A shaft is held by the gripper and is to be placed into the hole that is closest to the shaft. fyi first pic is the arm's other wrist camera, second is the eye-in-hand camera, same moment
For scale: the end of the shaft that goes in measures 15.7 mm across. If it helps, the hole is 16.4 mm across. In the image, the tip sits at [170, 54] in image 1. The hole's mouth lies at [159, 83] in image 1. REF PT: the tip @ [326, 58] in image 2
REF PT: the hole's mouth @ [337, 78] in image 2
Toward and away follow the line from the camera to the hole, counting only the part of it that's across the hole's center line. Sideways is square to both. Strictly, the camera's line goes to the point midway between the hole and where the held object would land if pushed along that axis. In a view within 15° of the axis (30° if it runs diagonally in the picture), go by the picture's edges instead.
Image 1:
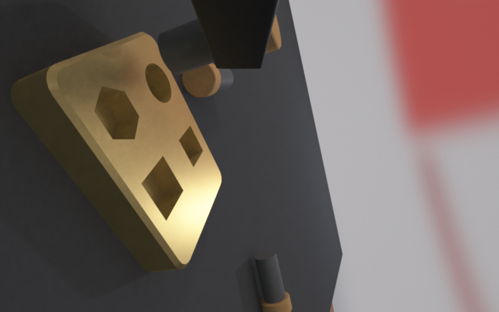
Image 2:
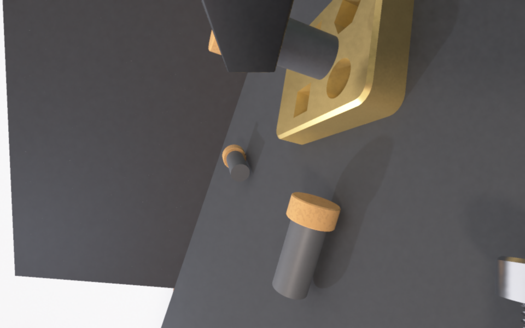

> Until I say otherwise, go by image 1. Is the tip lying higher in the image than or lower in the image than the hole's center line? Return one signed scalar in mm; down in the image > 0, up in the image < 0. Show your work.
Tip at [170, 54], hole at [159, 83]
Gap along the axis ≈ 11.1 mm
Pushed straight in, it lands at [147, 63]
Its miss has a component of 23.0 px up in the image
Scale that way ≈ 2.69 px/mm
Offset = 23.0 / 2.69 = 8.6 mm
Final answer: -8.6

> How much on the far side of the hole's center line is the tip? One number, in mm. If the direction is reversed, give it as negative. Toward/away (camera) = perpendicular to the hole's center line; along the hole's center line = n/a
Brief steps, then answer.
Image 1: tip at [170, 54], hole at [159, 83]
Image 2: tip at [326, 58], hole at [337, 78]
Let g be the gap along the axis, d the offset away from image 1's camera, and s the offset downward in image 1
s ≈ -8.6 mm
In image 1 it looks 8.4 mm out along the axis: 0.86 g + 0.52 d + 0.02 s = 8.4
In image 2 it looks -5.2 mm across the axis (down is positive): 0.92 d + 0.4 s = -5.2
Solving: g = 11.1 mm, d = -1.9 mm
Final answer: -1.9
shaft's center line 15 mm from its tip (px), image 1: [205, 41]
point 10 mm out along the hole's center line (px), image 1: [179, 76]
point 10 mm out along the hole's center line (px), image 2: [316, 70]
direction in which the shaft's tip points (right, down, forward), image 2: [0.93, 0.21, 0.31]
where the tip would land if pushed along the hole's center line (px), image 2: [351, 67]

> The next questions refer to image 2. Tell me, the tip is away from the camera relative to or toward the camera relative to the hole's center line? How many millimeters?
toward, 7.0 mm

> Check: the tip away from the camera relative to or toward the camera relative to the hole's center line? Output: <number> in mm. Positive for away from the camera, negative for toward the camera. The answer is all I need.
-7.0

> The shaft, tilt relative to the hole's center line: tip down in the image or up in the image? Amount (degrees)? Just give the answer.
0°
